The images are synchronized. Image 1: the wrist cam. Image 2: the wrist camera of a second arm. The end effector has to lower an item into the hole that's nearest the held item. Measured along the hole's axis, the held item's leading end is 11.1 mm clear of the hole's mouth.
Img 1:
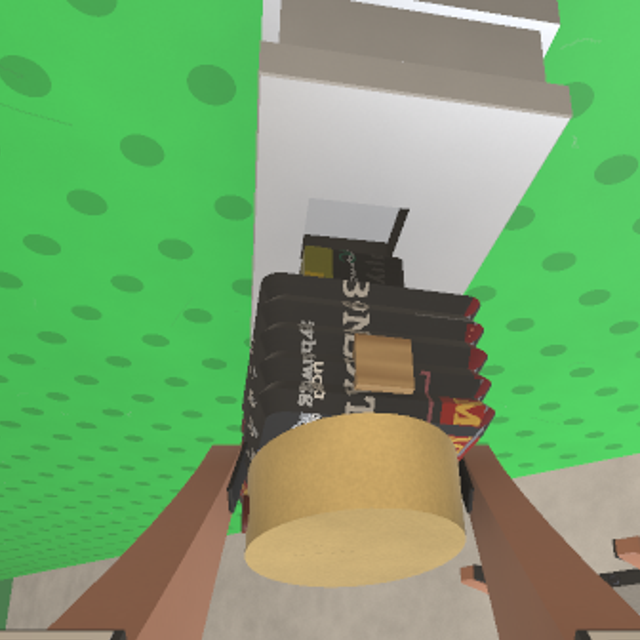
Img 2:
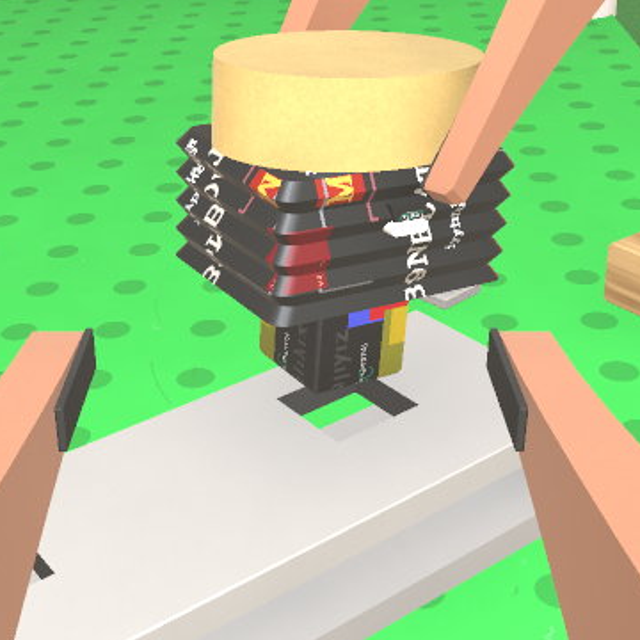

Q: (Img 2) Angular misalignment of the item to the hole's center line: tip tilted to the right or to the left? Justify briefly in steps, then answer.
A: Tip at (329, 363)
50 mm back along its center line: (345, 146)
If it were straight, that would be at (321, 151)
The difference has a component of 24.3 px to the right
At about 4.9 px/mm, that's 24.3 / 4.9 = 5.0 mm
Its tail end leans asin(5.0 / 50) = 6° that way, so its tip points to the left
Answer: left
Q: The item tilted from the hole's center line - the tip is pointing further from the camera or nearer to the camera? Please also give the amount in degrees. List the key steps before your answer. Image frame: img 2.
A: Tip at (329, 363)
50 mm back along its center line: (345, 146)
If it were straight, that would be at (321, 151)
The difference has a component of 5.0 px further from the camera
At about 1.66 px/mm, that's 5.0 / 1.66 = 3.0 mm
Its tail end leans asin(3.0 / 50) = 3° that way, so its tip points nearer to the camera
Answer: nearer, 3°
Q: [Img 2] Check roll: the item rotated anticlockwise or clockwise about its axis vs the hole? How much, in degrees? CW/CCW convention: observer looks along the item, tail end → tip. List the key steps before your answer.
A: Across its tip, its midline runs from (288, 373) to (368, 353)
Matched to the hole, that would run from (289, 374) to (366, 352)
So it's rolled about 4° clockwise
Answer: clockwise, 4°
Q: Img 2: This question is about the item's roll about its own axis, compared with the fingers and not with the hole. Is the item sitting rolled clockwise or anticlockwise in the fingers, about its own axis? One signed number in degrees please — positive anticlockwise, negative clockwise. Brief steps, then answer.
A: Across its tip, its midline runs from (288, 373) to (368, 353)
Square in the fingers, that would run from (295, 377) to (361, 349)
So it's rolled about 13° clockwise
Answer: -13
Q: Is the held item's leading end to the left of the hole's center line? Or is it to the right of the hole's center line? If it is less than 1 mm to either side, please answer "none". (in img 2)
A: left
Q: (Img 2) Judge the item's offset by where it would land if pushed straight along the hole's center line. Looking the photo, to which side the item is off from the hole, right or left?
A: Left
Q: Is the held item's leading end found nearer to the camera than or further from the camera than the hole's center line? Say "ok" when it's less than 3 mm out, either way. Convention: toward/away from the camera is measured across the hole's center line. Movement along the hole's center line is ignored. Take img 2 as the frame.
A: ok
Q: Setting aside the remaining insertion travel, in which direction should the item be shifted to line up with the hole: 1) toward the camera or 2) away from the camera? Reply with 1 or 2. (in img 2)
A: 2
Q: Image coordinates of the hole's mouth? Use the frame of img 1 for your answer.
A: (351, 235)
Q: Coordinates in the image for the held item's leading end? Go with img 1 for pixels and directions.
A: (343, 282)
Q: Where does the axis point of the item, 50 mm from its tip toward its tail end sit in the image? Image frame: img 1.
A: (349, 468)
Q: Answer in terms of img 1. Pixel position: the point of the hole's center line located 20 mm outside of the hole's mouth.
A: (351, 306)
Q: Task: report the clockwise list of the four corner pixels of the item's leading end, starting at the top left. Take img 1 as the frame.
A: (306, 245), (399, 257), (375, 313), (293, 304)
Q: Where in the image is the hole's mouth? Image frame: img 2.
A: (346, 401)
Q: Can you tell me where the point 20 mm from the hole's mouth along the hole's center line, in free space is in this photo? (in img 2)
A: (344, 325)
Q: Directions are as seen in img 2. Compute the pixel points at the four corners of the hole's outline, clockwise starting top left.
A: (276, 398), (354, 365), (419, 404), (338, 442)
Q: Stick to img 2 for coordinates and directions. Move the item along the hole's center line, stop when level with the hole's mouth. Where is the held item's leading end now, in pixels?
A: (330, 404)
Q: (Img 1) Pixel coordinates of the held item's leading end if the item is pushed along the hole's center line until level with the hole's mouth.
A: (343, 243)
